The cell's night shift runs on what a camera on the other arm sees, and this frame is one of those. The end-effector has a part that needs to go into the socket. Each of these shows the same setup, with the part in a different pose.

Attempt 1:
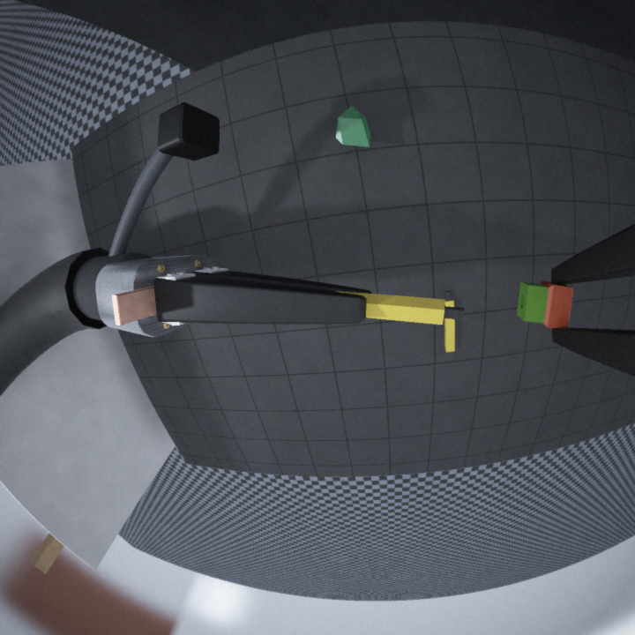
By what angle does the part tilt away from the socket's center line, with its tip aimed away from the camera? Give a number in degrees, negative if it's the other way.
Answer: 0
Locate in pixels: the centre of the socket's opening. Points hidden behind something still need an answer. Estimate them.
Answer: [522, 300]
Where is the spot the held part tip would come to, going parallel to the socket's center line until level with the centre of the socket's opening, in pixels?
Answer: [520, 319]
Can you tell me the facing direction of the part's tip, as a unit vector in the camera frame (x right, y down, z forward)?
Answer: [0.93, 0.09, -0.36]

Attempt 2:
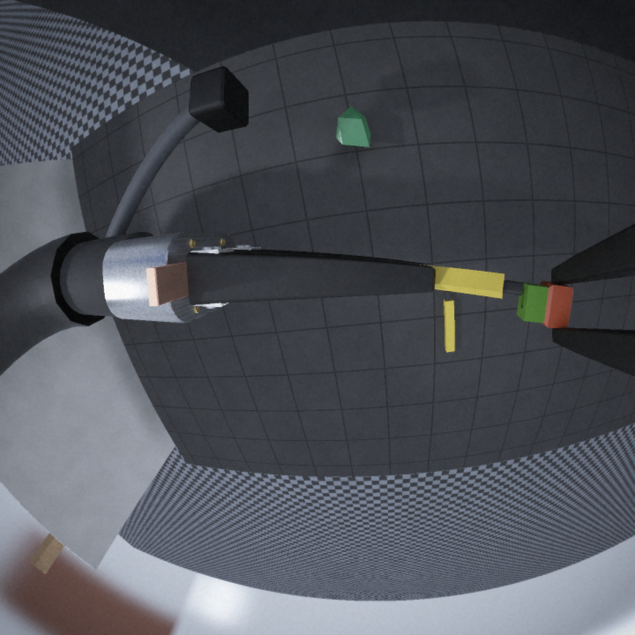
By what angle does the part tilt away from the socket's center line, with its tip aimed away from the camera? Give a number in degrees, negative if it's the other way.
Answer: -17
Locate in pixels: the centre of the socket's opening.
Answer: [522, 300]
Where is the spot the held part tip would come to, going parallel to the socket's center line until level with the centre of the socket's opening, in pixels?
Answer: [524, 289]
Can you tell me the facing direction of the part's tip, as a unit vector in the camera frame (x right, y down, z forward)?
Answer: [0.78, 0.16, -0.60]

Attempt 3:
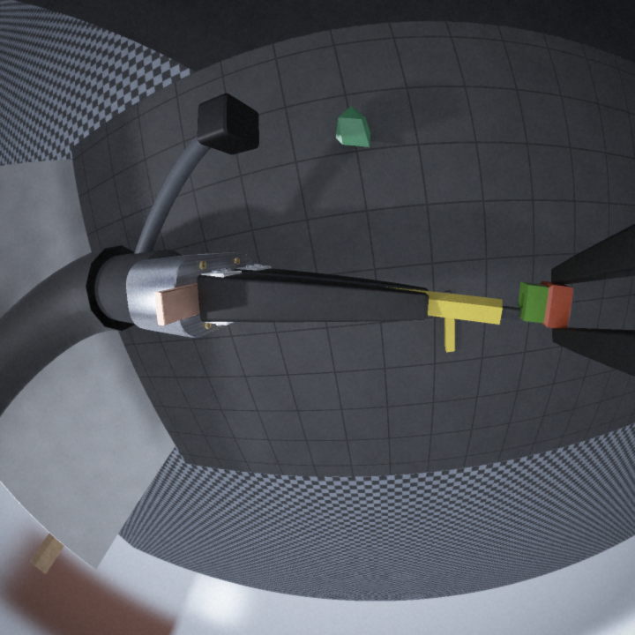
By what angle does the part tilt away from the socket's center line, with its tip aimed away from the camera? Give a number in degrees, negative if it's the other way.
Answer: -8
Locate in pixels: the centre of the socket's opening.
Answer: [522, 300]
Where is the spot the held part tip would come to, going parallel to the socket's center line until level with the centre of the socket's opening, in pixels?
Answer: [520, 314]
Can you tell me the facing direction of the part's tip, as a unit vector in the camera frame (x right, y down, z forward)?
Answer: [0.87, 0.12, -0.48]

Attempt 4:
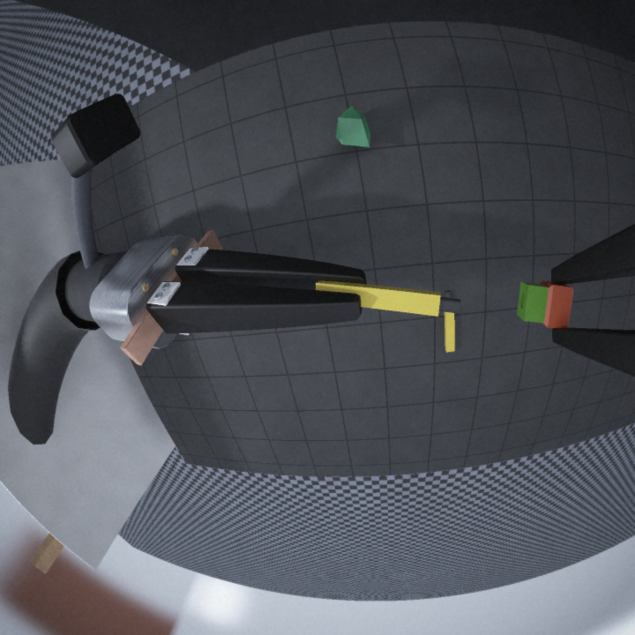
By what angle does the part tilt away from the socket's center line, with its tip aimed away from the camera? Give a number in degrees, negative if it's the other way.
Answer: -2
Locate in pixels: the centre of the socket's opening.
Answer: [522, 300]
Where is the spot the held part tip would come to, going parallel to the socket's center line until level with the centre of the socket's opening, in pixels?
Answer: [524, 312]
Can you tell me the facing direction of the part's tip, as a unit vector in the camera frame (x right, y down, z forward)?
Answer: [0.92, 0.12, -0.38]

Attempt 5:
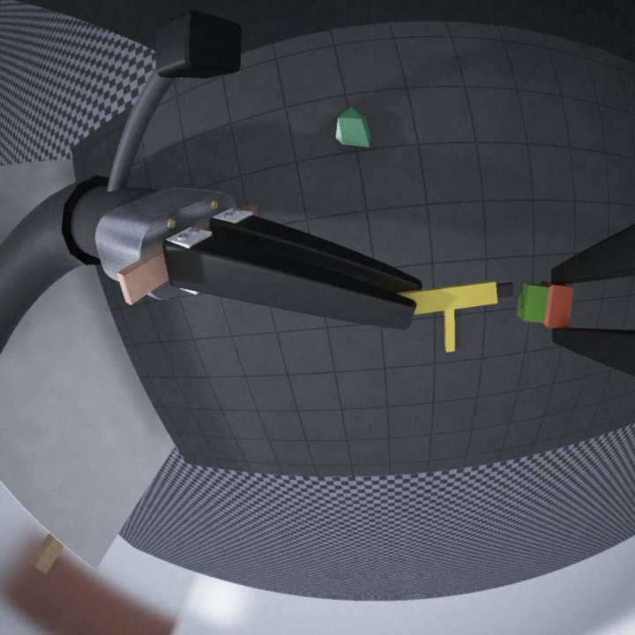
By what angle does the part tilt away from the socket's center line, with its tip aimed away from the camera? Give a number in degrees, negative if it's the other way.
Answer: 8
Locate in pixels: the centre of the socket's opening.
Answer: [522, 300]
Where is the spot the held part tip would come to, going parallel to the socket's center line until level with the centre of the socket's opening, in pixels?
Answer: [524, 290]
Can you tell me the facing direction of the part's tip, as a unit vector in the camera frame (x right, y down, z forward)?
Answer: [0.96, -0.13, -0.25]

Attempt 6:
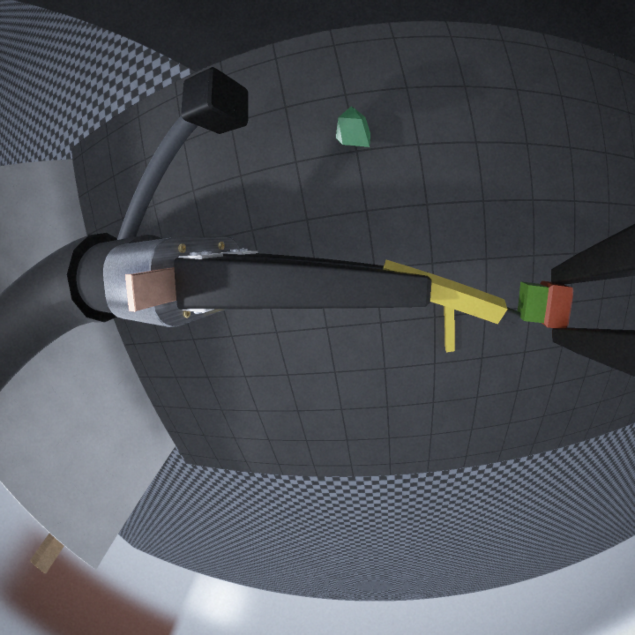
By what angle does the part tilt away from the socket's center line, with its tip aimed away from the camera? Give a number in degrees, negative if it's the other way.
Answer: 12
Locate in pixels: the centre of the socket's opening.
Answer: [522, 300]
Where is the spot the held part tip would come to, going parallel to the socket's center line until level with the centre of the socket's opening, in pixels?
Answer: [519, 317]
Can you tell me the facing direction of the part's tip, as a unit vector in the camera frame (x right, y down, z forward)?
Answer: [0.95, 0.29, -0.13]

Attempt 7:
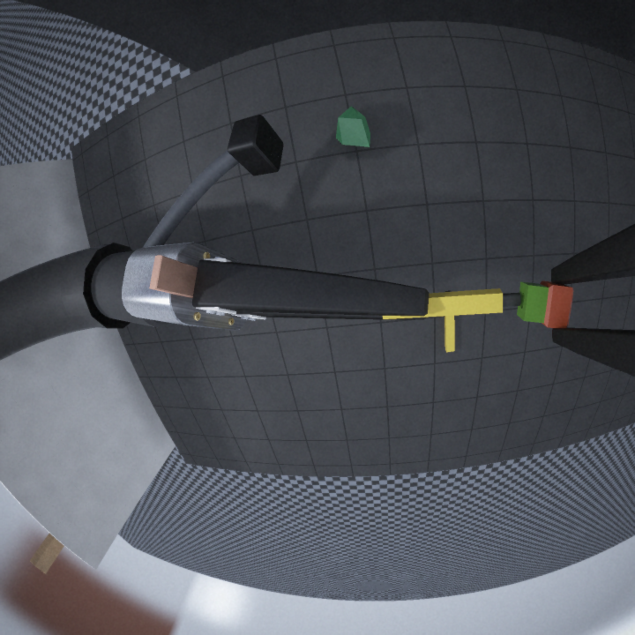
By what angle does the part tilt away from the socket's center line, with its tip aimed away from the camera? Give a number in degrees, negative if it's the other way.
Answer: -4
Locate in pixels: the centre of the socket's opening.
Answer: [522, 300]
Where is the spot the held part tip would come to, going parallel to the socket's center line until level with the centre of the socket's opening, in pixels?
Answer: [521, 299]
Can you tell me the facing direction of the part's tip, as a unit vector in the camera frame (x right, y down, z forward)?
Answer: [0.90, -0.05, -0.43]

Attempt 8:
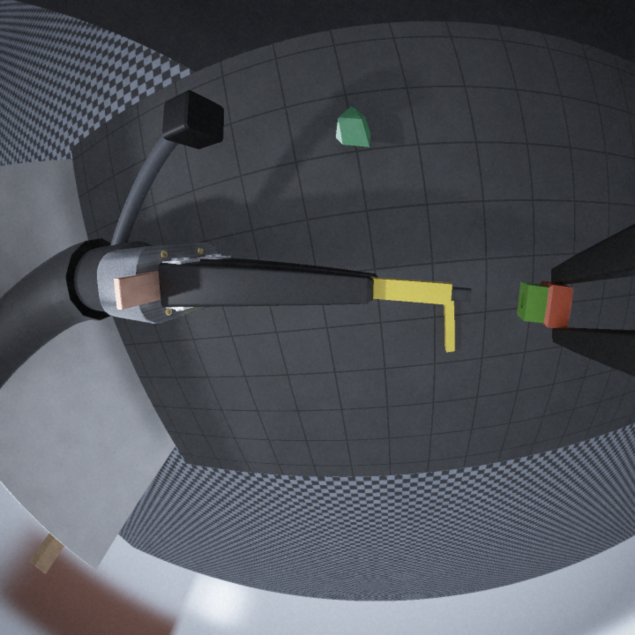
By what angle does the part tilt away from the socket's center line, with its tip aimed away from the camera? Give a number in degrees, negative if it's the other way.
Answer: 0
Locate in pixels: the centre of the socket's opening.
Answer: [522, 300]
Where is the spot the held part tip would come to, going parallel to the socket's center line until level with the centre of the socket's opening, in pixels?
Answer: [522, 300]
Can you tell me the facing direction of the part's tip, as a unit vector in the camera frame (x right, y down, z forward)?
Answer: [0.93, 0.09, -0.36]
